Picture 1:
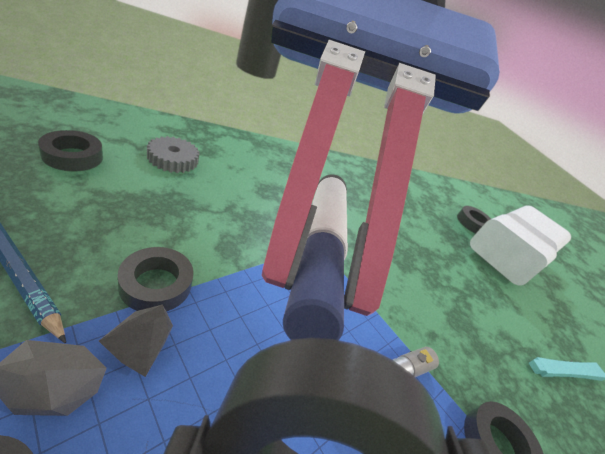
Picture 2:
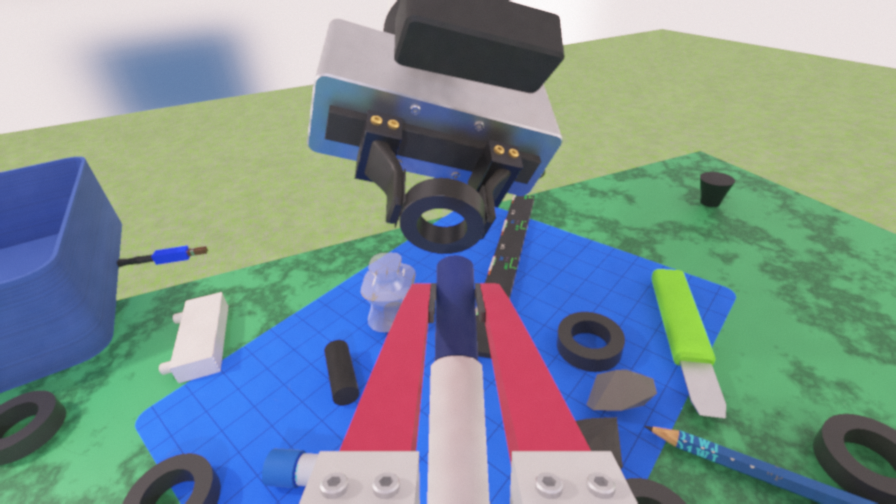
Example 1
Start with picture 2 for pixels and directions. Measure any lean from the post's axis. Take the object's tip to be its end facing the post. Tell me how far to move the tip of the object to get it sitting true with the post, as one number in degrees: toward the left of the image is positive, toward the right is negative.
-3°
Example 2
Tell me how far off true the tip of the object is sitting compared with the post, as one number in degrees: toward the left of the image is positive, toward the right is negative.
3°
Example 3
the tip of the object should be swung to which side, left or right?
right
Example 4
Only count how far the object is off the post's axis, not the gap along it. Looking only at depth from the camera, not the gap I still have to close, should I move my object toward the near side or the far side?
Toward the near side.
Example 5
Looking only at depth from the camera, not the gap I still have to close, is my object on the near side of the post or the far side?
It's on the far side.
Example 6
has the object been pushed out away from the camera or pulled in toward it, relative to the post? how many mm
pushed out away from the camera, 1.3 mm
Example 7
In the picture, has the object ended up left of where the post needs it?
Yes
